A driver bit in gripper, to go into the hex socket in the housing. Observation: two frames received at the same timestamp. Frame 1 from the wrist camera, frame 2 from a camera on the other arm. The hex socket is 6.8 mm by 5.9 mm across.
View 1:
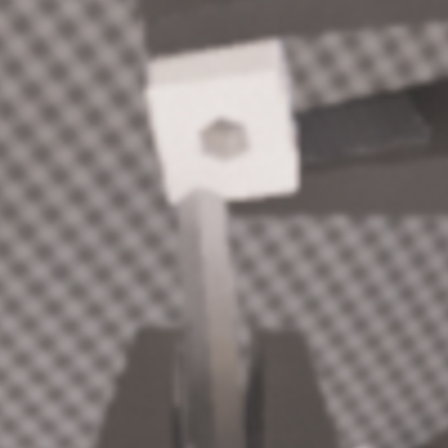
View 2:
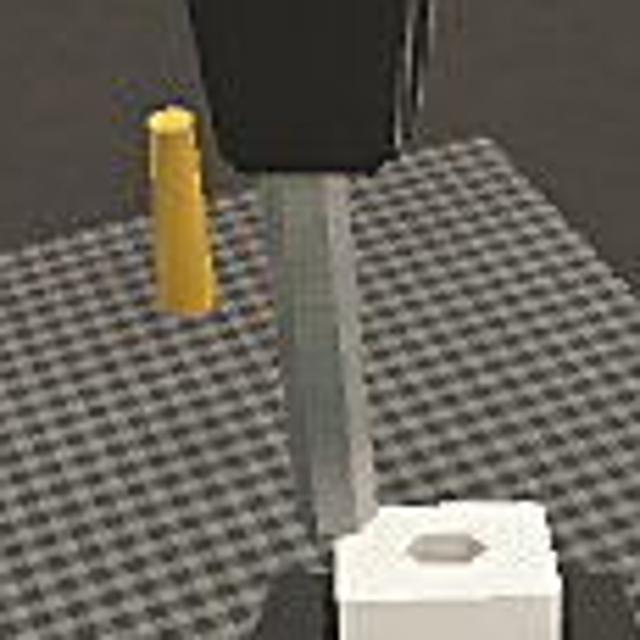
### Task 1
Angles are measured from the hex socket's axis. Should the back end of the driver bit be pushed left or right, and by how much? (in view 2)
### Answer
Right, 3°

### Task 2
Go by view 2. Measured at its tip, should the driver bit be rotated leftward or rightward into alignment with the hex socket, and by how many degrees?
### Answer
Leftward, 3°

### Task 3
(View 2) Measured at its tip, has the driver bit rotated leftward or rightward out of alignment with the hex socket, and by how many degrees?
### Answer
Rightward, 3°

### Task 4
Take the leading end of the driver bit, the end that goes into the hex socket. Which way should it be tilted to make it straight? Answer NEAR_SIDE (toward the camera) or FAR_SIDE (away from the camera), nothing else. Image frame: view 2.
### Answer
NEAR_SIDE

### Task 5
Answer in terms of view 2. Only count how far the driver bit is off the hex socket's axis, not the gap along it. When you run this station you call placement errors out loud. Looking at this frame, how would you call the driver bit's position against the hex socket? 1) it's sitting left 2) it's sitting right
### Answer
1

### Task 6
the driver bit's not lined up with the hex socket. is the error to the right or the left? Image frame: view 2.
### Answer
to the left

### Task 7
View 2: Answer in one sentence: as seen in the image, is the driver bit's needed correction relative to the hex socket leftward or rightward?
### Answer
Its needed correction is rightward.

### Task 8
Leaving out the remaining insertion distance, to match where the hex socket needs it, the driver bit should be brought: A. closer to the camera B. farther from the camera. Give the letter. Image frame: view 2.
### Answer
A
